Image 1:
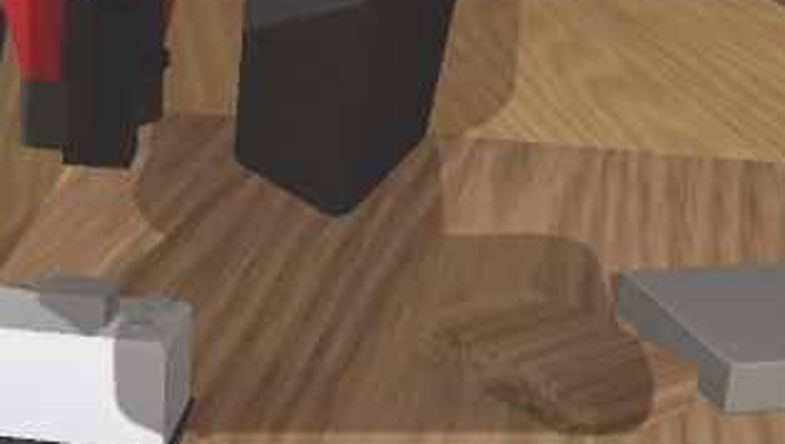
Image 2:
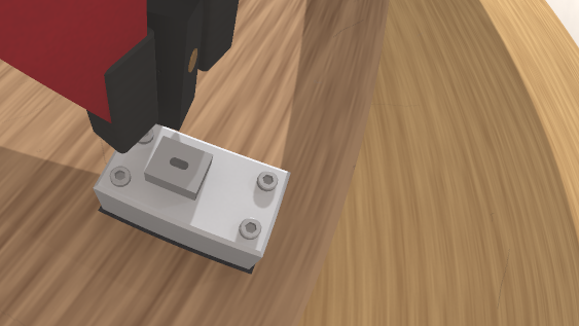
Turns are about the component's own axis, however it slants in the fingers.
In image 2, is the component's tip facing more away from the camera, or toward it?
away
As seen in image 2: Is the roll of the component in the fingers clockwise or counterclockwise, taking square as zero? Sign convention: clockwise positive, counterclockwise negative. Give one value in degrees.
-19.4
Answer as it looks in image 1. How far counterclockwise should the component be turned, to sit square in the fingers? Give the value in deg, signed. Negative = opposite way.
-19.4
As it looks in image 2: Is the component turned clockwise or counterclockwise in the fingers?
counterclockwise
